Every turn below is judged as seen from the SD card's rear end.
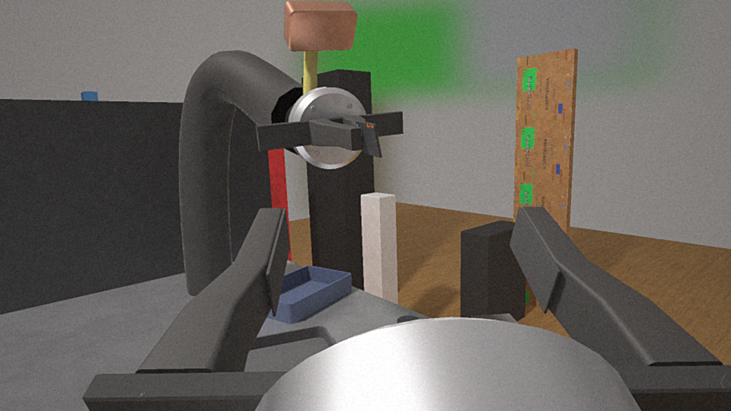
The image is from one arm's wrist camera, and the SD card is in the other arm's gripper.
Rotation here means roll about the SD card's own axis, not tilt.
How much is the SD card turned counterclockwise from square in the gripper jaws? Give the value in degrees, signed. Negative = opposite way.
-9
